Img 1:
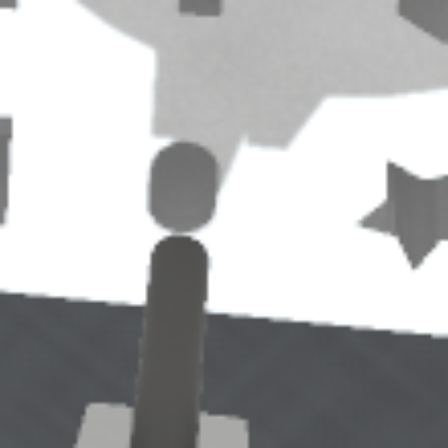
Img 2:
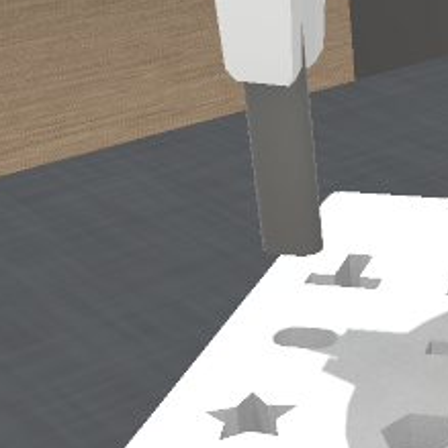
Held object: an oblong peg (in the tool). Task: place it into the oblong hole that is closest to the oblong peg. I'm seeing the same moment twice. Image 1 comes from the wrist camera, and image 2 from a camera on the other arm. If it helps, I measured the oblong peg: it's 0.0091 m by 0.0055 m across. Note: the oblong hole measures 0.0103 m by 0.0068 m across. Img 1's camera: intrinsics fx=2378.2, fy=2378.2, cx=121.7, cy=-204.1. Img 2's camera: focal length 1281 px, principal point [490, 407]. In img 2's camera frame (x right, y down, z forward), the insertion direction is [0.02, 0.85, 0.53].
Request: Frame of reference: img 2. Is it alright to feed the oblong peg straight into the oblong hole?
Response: Yes. It's lined up and straight, so slide it straight in.
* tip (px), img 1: [178, 276]
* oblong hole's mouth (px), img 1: [183, 189]
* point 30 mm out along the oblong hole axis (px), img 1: [166, 364]
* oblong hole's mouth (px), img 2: [305, 336]
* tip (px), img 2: [293, 247]
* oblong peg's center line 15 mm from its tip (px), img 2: [282, 151]
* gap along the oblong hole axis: 15.2 mm
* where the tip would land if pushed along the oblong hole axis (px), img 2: [302, 336]
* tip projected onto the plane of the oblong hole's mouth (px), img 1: [186, 192]

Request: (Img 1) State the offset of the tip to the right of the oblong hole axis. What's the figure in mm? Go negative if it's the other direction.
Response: 0.3

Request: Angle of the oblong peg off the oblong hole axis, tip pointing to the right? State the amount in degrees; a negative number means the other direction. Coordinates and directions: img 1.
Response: 0
